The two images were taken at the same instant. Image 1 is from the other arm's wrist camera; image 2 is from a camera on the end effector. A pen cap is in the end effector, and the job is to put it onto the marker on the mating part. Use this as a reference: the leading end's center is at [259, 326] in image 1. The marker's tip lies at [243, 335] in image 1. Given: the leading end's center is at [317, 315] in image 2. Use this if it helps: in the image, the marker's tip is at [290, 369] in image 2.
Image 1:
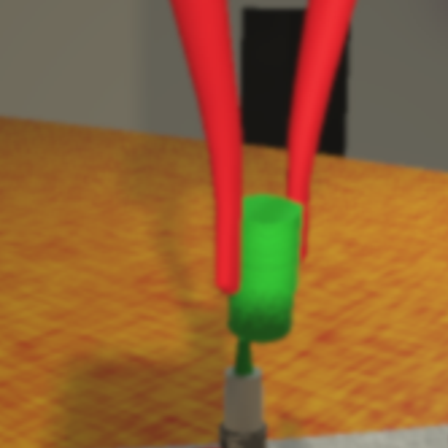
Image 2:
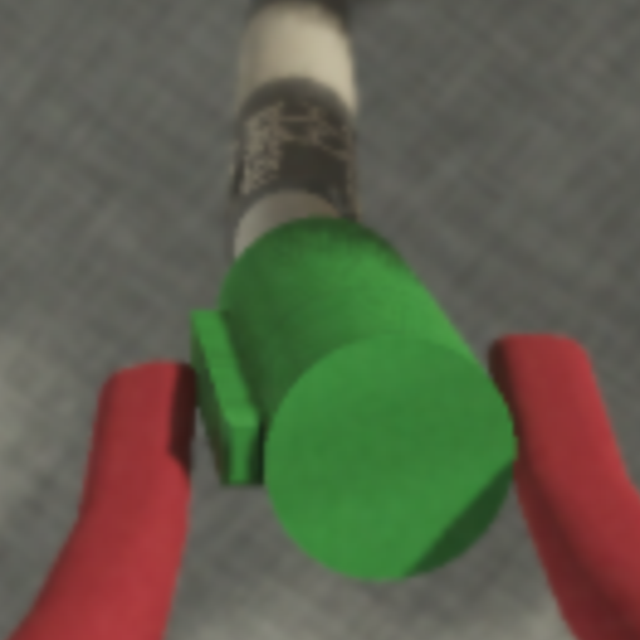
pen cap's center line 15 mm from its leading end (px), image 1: [262, 266]
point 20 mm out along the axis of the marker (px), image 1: [244, 250]
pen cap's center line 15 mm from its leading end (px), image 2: [352, 383]
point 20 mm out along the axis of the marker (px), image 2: [287, 516]
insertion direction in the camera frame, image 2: [0.01, -0.26, 0.97]
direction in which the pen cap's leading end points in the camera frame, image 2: [-0.13, -0.10, 0.99]
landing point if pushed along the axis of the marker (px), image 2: [317, 289]
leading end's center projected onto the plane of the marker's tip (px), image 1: [259, 344]

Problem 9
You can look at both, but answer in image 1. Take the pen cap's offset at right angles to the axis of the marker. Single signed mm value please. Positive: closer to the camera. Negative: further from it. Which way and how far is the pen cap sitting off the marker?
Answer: 5.6

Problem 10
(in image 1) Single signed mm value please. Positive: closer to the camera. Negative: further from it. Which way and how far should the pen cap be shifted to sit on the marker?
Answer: -5.6

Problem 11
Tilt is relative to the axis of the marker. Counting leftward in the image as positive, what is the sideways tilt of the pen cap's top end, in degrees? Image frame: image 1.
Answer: -2°

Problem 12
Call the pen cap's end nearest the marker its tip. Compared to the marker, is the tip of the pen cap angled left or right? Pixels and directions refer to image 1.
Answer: Left.

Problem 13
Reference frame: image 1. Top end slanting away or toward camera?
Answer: toward

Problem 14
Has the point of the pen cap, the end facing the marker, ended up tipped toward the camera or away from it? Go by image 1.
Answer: Away from it
